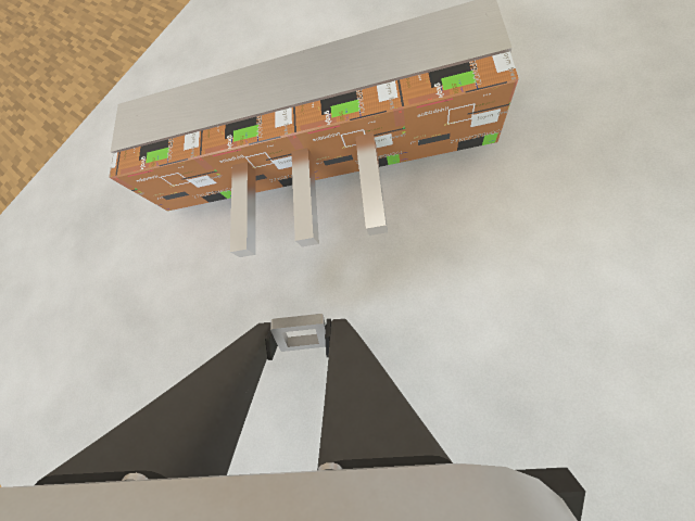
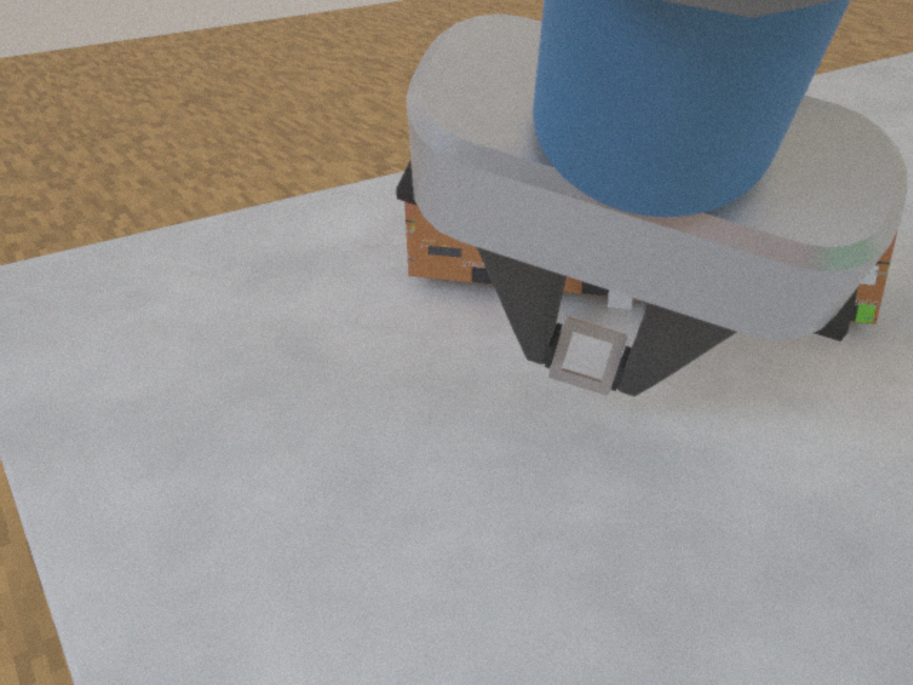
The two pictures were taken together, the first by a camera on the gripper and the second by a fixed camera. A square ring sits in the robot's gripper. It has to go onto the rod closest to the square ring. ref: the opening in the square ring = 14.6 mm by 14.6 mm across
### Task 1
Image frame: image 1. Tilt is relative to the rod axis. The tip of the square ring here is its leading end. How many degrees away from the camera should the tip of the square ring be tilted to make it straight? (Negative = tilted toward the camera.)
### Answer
-22°
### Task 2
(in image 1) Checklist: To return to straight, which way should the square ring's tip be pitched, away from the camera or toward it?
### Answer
The tip should be pitched 22° toward the camera.
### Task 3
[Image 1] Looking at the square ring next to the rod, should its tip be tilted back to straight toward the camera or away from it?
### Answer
Its tip should be tilted back toward the camera.
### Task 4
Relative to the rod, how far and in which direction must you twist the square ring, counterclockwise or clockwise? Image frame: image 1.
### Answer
Twist it 13° counterclockwise.
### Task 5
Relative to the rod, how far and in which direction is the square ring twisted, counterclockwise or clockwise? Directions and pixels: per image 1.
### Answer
It's twisted 13° clockwise.
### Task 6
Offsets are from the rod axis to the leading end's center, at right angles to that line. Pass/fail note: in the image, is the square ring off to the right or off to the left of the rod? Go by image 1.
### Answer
Off to the left
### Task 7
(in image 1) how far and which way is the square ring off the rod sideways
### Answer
4.8 mm left
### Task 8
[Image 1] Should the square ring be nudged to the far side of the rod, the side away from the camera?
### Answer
No
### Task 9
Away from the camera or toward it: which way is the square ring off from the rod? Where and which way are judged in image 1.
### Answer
away
